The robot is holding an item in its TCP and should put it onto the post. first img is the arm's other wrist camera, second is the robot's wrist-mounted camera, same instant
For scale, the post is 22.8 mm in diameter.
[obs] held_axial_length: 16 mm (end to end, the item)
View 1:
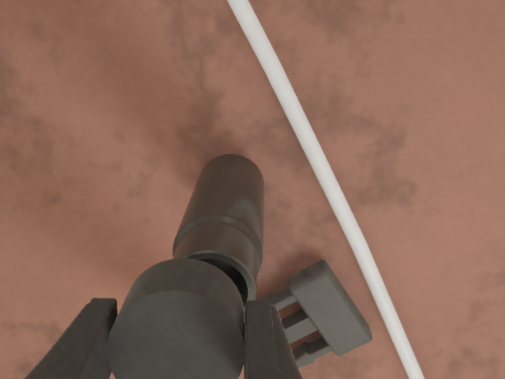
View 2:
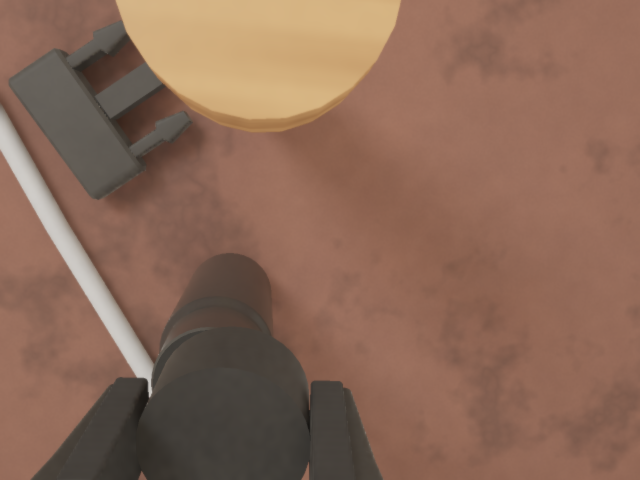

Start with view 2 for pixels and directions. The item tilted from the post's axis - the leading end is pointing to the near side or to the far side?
Near side
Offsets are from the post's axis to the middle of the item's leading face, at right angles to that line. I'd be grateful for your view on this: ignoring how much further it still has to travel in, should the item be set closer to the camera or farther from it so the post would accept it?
farther
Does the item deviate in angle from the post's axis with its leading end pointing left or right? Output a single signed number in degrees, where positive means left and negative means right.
-2
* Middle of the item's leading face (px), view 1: (184, 312)
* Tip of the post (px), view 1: (210, 291)
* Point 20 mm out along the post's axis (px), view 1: (199, 344)
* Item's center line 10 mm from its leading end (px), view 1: (179, 336)
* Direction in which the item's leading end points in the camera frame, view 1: [-0.02, -0.27, 0.96]
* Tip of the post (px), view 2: (209, 383)
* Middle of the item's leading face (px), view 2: (234, 395)
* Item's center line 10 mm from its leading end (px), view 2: (227, 425)
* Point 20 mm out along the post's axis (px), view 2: (199, 430)
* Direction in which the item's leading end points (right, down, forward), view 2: [-0.02, -0.27, 0.96]
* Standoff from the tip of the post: 8 mm
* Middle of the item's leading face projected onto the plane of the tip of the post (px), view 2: (236, 379)
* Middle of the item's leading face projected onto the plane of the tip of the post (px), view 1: (189, 293)
